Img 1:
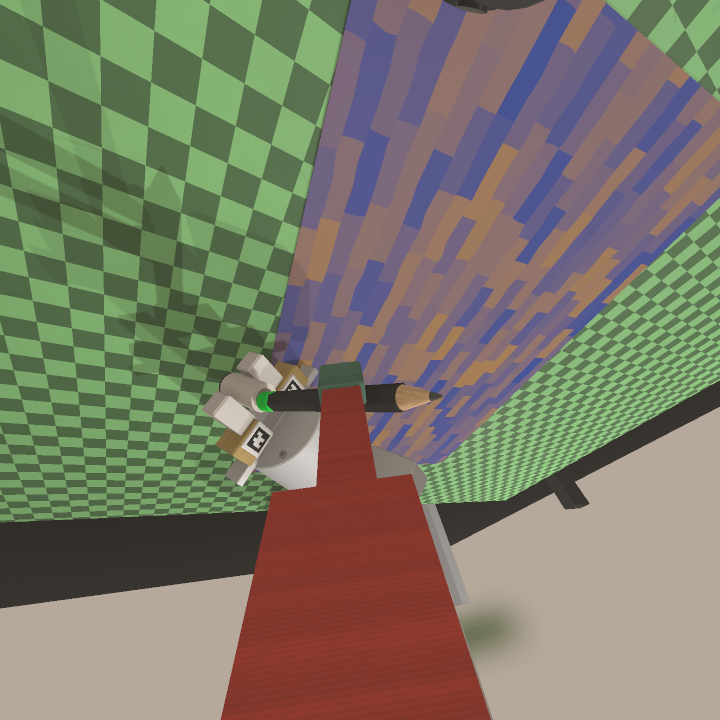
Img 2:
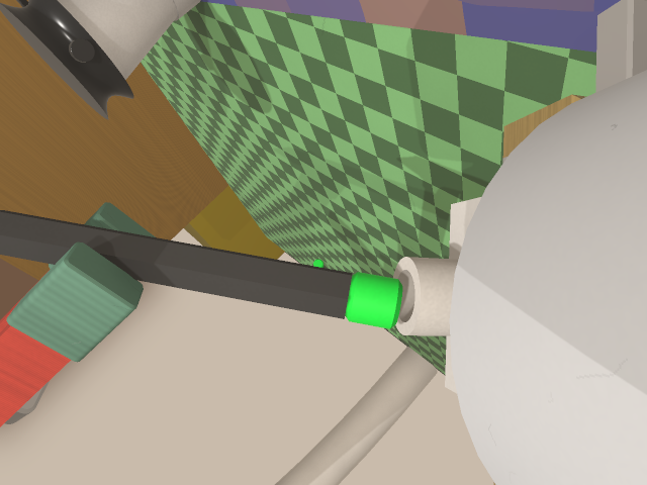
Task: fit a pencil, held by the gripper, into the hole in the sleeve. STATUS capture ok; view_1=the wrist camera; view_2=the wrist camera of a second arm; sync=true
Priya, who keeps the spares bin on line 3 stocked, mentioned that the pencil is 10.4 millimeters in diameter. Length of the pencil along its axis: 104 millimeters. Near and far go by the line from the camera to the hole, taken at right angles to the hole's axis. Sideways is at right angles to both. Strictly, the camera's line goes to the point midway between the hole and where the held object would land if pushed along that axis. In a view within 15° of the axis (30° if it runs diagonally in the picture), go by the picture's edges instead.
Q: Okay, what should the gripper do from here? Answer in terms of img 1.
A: Tilt the pencil's tail end 12° toward the bottom of the picture and 12° further from the camera, pivoting on its leading end. Shift the pencil 1.9 mm toward the top of the picture. Then guide it straight in.
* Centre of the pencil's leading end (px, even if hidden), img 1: (264, 401)
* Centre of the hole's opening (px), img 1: (264, 397)
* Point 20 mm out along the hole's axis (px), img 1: (289, 406)
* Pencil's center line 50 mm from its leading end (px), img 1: (326, 399)
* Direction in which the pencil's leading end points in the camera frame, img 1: [-0.74, 0.10, 0.66]
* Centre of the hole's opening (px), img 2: (404, 295)
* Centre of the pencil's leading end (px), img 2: (398, 304)
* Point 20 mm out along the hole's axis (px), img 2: (309, 292)
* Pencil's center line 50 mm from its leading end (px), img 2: (166, 261)
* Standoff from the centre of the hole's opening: 1.4 mm
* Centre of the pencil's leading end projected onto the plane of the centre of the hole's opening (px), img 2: (404, 305)
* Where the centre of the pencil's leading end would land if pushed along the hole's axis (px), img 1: (262, 400)
